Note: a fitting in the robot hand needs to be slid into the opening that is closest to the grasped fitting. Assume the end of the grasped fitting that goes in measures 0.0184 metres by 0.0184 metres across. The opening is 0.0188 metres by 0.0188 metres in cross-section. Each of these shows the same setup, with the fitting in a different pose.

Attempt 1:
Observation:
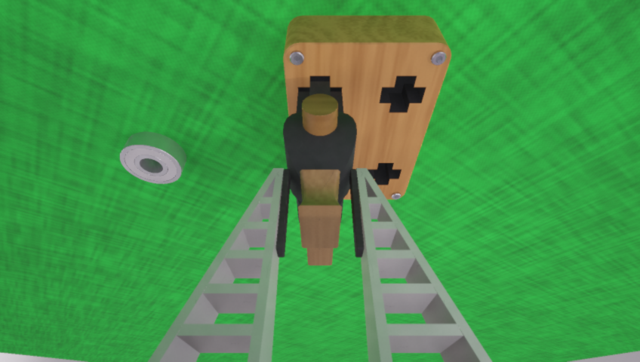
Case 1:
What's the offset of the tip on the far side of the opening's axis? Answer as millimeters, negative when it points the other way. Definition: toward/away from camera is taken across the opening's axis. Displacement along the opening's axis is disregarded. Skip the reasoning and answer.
0
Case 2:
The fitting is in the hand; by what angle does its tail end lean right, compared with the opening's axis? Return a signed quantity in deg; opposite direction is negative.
0
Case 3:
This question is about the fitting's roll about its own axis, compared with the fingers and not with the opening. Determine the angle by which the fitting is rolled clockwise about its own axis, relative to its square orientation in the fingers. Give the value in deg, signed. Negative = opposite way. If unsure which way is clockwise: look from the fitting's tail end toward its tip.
0
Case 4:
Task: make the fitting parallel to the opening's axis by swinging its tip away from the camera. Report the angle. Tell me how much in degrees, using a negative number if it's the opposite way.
0

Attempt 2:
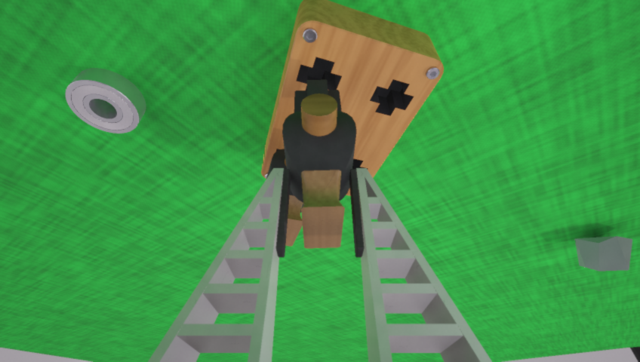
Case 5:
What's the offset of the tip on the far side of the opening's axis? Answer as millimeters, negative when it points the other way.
2
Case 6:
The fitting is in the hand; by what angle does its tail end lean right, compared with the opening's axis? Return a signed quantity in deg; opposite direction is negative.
2
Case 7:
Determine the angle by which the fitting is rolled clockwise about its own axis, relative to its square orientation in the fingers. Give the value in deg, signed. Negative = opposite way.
0
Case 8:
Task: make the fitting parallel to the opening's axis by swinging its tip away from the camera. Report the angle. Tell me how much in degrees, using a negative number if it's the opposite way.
1

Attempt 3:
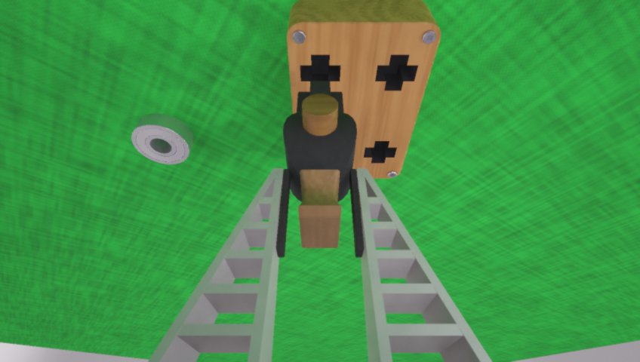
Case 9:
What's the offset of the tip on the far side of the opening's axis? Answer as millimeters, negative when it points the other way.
0
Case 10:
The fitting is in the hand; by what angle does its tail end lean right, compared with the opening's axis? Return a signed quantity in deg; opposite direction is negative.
0
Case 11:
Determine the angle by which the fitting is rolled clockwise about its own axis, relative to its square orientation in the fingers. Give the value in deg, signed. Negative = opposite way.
0
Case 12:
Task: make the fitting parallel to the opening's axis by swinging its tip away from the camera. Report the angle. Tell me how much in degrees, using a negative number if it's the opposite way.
0
